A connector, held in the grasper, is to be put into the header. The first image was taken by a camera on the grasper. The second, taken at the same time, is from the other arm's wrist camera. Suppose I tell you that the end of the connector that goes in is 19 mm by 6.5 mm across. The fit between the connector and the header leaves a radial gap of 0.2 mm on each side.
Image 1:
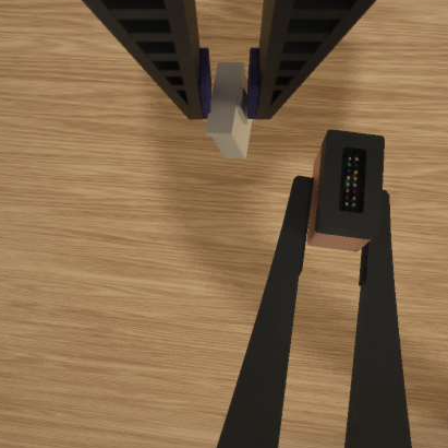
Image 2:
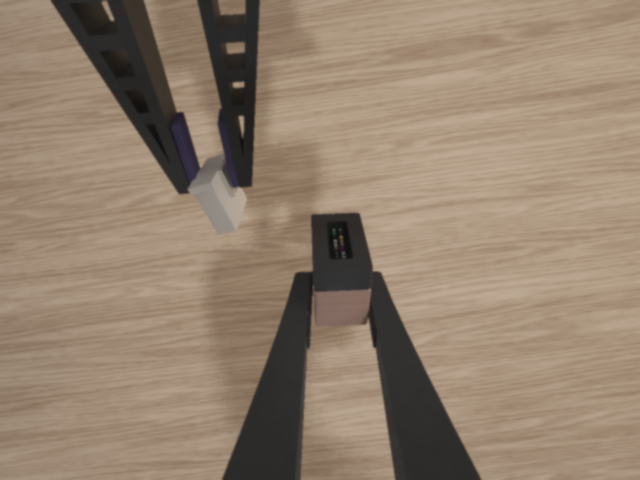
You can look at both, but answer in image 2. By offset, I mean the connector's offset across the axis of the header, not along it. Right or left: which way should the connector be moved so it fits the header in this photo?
right
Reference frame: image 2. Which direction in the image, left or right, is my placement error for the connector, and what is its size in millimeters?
Left, 32 mm
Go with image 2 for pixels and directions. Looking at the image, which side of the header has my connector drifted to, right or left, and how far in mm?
Left, 32 mm
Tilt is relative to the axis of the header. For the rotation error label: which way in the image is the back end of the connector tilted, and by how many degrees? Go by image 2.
Left, 15°
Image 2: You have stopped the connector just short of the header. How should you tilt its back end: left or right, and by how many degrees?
Right, 15°
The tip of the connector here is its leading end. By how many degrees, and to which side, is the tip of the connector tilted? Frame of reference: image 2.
15° to the right
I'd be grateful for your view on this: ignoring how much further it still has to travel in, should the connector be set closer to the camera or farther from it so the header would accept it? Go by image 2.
closer
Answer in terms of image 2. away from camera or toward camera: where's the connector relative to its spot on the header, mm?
away from camera, 13 mm
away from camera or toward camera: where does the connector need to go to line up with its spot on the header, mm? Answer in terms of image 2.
toward camera, 13 mm
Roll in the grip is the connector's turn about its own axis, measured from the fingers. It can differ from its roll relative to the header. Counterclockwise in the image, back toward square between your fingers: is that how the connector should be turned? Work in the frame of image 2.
Yes
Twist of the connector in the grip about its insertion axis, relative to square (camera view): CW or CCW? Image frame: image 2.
CW
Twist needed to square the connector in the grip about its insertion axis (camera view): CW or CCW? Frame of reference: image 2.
CCW
